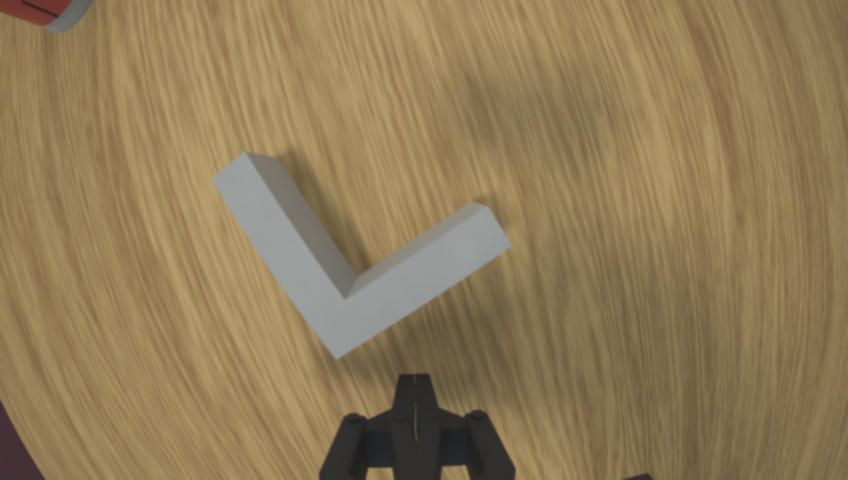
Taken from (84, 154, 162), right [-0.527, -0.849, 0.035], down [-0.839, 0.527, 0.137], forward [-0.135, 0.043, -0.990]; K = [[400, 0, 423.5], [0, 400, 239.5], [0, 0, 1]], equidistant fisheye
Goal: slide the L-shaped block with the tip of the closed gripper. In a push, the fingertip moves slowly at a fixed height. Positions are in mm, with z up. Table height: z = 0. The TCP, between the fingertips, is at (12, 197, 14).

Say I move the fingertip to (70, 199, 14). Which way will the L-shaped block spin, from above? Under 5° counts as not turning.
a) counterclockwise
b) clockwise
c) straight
b
